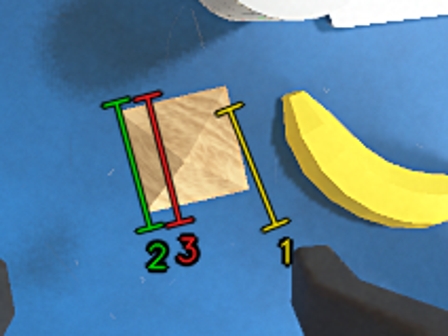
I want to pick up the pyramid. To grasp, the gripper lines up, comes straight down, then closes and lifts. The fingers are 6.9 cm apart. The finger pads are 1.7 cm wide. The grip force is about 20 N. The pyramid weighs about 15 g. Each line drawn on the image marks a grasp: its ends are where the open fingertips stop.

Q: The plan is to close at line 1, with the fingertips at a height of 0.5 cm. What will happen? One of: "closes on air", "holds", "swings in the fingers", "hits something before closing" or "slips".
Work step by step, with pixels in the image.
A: Open fingertips: (229, 109) and (275, 225)
Way in: a finger hits the pyramid at (212, 110).
Answer: hits something before closing
